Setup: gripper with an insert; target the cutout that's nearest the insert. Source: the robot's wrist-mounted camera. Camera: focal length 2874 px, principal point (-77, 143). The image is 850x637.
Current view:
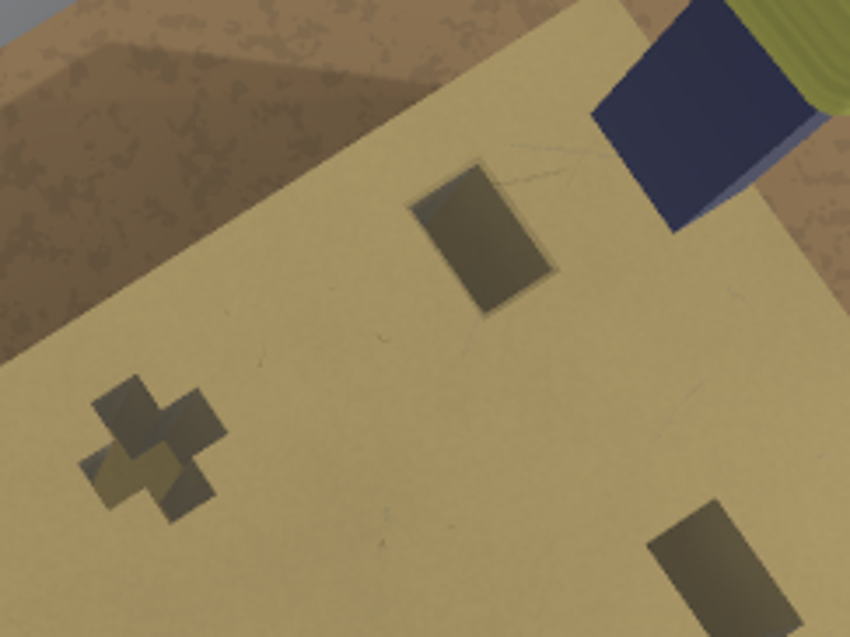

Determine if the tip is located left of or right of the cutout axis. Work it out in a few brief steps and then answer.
Tip at (664, 153), cutout at (481, 237)
Gap along the axis ≈ 55.4 mm
Pushed straight in, it lands at (506, 301)
Its miss has a component of 21.7 px right
Scale that way ≈ 10.88 px/mm
Offset = 21.7 / 10.88 = 2.0 mm
So: right

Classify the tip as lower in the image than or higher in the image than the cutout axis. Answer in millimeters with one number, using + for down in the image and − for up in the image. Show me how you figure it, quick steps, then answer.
Tip at (664, 153), cutout at (481, 237)
Gap along the axis ≈ 55.4 mm
Pushed straight in, it lands at (506, 301)
Its miss has a component of 64.0 px down in the image
Scale that way ≈ 10.7 px/mm
Offset = 64.0 / 10.7 = 6.0 mm
So: 6.0

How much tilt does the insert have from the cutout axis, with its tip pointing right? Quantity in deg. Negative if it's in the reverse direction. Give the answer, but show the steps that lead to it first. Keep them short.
Tip at (664, 153)
20 mm back along its center line: (745, 76)
If it were straight, that would be at (743, 80)
The difference has a component of 2.7 px right
At about 15.1 px/mm, that's 2.7 / 15.1 = 0.2 mm
Its top leans asin(0.2 / 20) = 1° that way, so its tip points left
So: -1

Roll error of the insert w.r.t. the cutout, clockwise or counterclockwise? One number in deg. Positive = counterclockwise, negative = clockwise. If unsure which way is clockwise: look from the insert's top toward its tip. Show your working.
Across its tip, its midline runs from (627, 100) to (702, 207)
Matched to the cutout, that would run from (626, 101) to (703, 207)
So it's rolled about 1° clockwise
So: -1

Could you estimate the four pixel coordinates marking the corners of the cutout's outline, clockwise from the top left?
(410, 205), (478, 161), (554, 269), (485, 313)

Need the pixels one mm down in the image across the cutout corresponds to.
10.6

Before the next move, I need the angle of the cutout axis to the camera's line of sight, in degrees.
17

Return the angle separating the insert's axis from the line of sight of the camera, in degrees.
21

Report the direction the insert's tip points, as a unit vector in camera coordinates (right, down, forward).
[-0.02, 0.26, 0.97]

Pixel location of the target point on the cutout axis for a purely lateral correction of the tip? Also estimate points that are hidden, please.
(632, 74)
